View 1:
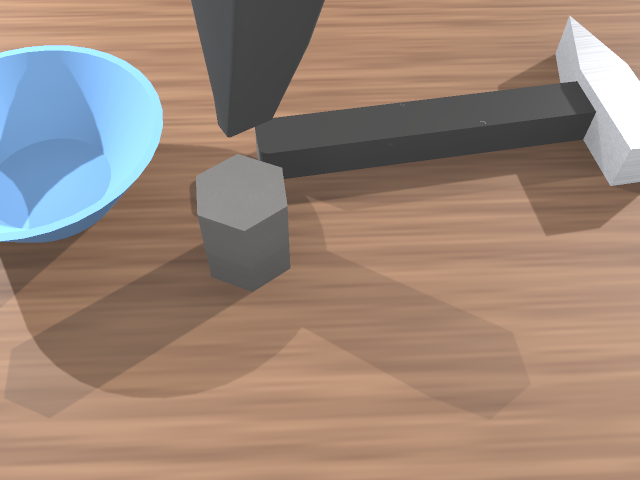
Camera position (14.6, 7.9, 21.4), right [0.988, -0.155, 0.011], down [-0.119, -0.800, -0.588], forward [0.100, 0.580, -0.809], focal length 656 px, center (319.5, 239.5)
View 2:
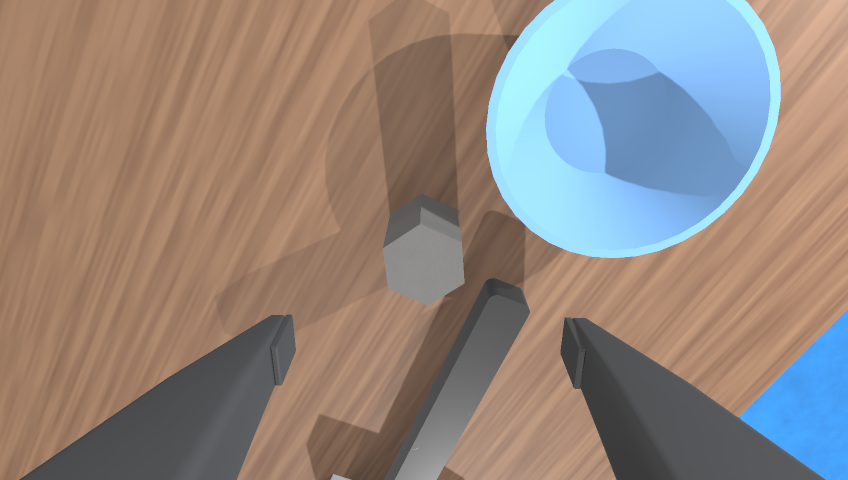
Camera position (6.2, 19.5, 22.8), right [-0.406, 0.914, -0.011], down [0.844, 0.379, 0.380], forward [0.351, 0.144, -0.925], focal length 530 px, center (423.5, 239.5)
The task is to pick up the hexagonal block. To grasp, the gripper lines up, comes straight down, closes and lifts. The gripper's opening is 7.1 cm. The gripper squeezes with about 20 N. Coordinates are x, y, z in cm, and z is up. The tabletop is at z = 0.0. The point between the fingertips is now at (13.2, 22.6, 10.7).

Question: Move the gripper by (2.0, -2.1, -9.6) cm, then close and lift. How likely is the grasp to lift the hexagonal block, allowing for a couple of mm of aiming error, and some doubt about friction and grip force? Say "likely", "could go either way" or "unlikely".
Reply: unlikely
